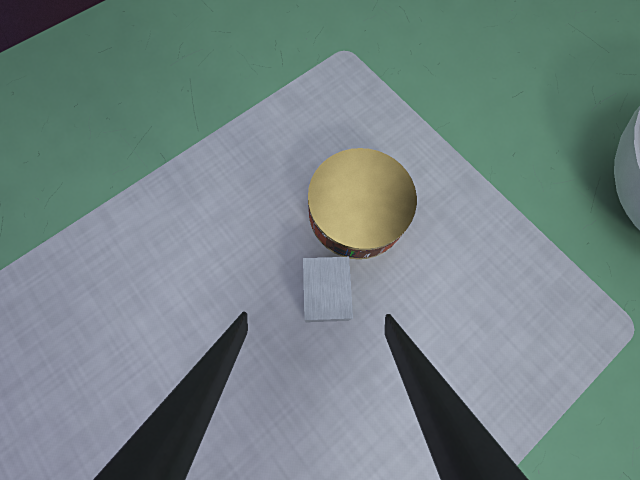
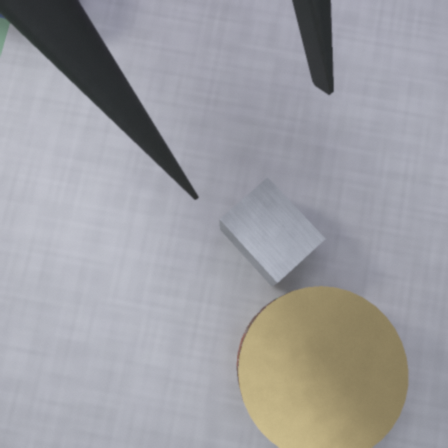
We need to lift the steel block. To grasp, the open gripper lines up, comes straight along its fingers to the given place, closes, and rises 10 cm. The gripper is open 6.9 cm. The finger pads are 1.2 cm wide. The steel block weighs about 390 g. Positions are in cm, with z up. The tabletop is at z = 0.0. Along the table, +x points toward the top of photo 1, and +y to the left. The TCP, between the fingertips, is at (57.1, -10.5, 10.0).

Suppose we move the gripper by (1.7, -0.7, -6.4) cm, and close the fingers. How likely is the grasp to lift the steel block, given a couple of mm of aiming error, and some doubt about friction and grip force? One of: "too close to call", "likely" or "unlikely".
too close to call

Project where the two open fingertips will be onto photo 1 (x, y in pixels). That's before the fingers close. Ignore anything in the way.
(276, 300) and (374, 302)

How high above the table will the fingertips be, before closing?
3.6 cm

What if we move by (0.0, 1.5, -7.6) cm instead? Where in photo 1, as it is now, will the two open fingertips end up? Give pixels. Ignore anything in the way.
(248, 326) and (343, 328)

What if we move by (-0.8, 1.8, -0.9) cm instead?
(214, 339) and (347, 340)

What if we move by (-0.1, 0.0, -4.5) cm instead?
(261, 327) and (370, 328)

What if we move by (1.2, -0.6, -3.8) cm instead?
(270, 304) and (381, 305)
